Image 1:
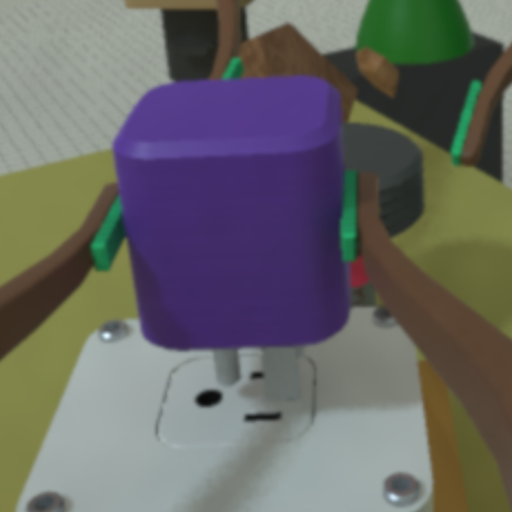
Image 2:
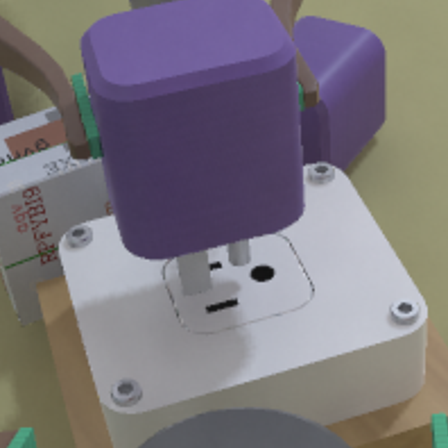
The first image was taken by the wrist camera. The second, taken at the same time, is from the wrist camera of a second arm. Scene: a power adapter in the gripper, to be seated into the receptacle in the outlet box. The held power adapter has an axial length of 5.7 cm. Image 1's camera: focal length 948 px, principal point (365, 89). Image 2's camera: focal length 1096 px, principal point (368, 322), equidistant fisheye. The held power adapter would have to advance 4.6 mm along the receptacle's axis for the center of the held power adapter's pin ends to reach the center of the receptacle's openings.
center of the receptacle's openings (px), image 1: (239, 396)
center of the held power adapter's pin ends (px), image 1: (259, 378)
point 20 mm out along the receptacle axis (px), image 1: (229, 308)
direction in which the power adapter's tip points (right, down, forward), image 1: [0.05, 0.93, 0.36]
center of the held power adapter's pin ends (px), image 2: (213, 267)
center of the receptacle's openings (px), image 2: (236, 280)
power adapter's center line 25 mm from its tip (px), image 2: (201, 173)
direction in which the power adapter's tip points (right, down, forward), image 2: [0.01, 0.72, 0.70]
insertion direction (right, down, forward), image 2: [0.01, 0.71, 0.71]
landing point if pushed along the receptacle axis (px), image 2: (215, 283)
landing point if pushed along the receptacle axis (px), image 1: (261, 398)

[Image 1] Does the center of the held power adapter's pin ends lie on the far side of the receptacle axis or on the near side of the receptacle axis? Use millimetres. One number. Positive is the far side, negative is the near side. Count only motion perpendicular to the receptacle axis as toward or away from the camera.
-1.5

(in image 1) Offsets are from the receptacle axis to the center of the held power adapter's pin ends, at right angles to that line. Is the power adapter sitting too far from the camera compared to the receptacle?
No

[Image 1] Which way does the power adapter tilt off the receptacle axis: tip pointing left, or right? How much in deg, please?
0.4° right

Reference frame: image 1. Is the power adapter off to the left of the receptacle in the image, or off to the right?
It's off to the right.

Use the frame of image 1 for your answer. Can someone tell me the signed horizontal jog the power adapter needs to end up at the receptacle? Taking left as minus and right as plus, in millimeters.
-4.3 mm

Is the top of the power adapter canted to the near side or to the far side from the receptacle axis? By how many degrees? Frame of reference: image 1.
0.7° to the near side

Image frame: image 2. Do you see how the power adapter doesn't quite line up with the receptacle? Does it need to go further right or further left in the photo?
It needs to go further right.

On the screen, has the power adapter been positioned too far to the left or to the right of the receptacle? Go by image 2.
It has been positioned too far to the left.
